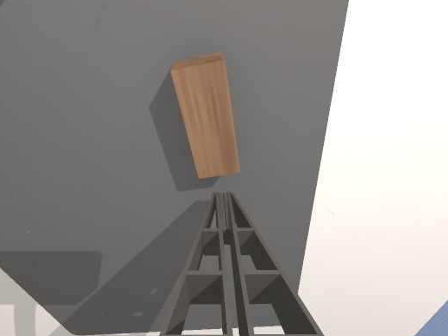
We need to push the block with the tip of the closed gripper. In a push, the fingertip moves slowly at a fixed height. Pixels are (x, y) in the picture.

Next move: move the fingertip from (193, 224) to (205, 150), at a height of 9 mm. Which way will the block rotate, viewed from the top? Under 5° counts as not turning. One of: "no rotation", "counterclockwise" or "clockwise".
no rotation
